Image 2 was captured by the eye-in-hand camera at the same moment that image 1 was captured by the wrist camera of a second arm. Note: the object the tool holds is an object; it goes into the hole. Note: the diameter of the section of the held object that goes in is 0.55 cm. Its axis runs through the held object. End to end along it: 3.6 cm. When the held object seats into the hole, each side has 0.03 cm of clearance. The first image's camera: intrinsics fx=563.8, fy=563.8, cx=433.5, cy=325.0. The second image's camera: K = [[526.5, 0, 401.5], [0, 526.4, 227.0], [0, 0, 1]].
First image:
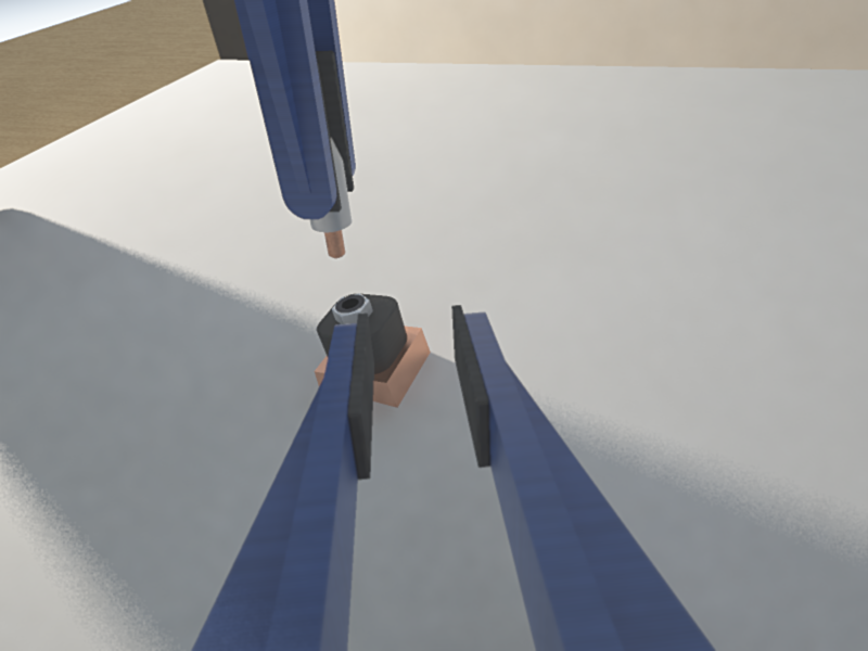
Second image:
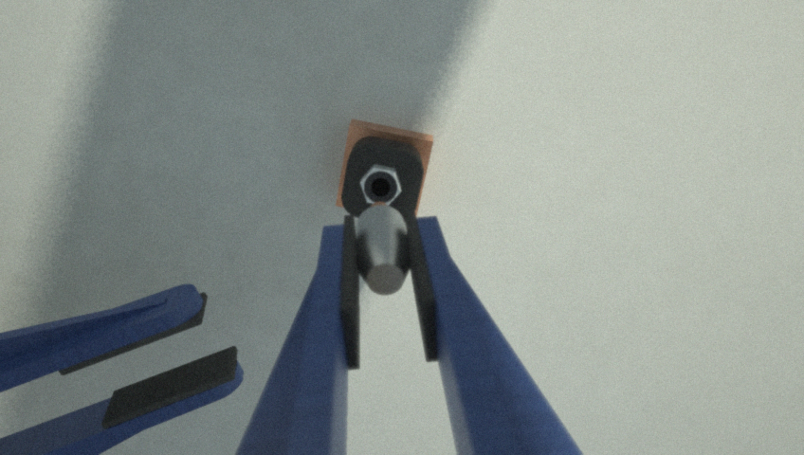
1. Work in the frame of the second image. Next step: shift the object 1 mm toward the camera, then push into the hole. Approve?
Not yet. Tilt the object's tail end 4.7° left and 6.6° toward the camera, pivoting on its tip. Then make that move, and slide it straight in.
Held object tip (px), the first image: (337, 255)
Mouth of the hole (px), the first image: (350, 303)
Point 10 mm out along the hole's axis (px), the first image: (341, 279)
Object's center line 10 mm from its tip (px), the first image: (332, 226)
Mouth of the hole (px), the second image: (380, 187)
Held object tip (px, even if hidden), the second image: (379, 209)
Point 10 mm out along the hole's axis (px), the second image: (379, 196)
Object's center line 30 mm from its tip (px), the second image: (384, 264)
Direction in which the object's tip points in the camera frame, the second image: [-0.08, -0.44, 0.89]
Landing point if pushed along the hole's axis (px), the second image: (381, 191)
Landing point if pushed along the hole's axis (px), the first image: (353, 303)
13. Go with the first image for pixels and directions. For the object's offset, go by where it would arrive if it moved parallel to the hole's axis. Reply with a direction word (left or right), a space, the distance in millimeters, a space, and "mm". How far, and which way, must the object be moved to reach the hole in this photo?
left 1 mm
